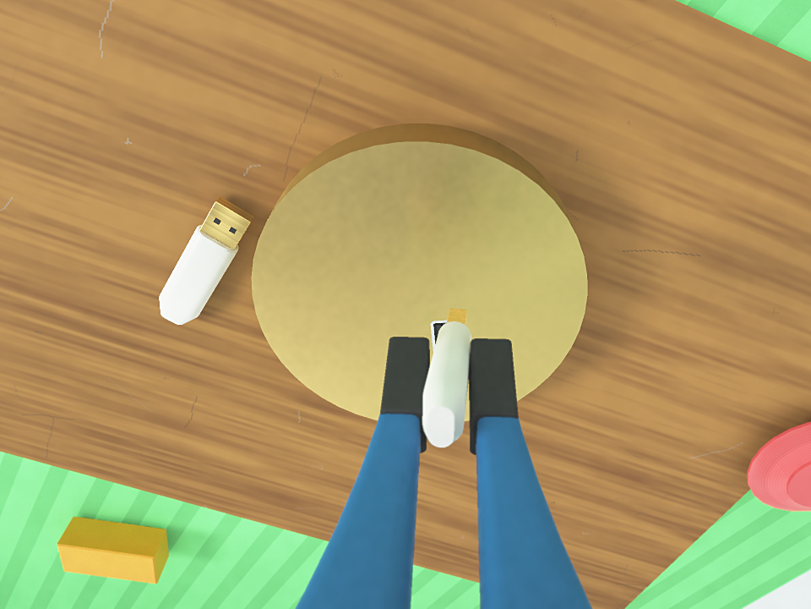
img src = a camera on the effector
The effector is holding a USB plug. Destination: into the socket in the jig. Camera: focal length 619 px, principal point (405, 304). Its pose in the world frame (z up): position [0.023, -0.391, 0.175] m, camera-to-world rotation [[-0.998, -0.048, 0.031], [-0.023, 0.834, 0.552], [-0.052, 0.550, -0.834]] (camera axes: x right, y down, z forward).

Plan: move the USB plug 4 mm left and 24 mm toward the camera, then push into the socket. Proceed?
Not yet. That move goes the wrong way. Tilt the USB plug's back end 5 deg right and 15 deg away from the camera, pivoting on its tip. Twist it 5 deg counterclockwise, as seen from its back end. Move the USB plug 4 mm left and 24 mm away from the camera. Then slide it straight in.

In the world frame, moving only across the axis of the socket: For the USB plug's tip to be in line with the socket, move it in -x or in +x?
+x

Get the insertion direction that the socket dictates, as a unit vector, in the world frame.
[0.00, 0.00, -1.00]

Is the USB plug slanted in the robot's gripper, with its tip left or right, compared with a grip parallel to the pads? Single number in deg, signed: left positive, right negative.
-4

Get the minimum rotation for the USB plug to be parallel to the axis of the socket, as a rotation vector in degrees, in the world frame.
[-14, -6, 0]

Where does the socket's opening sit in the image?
(442, 338)

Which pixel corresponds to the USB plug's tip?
(457, 330)

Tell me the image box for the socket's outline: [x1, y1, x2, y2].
[433, 322, 451, 354]

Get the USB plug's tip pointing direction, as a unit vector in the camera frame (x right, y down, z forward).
[0.14, -0.32, 0.94]

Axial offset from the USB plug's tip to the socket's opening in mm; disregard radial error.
28 mm

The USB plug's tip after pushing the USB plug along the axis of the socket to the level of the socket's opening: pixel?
(455, 275)
